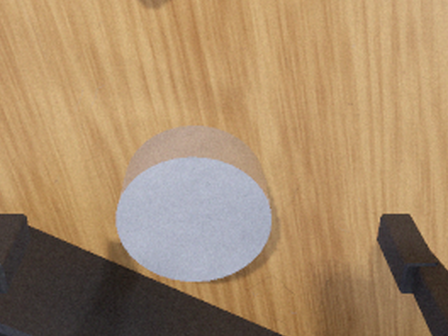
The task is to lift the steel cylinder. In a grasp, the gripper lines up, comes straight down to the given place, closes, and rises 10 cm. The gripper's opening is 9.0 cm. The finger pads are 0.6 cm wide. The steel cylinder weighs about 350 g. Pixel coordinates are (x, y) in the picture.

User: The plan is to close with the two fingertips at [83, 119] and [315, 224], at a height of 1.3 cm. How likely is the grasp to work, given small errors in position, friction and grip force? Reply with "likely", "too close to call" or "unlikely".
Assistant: too close to call
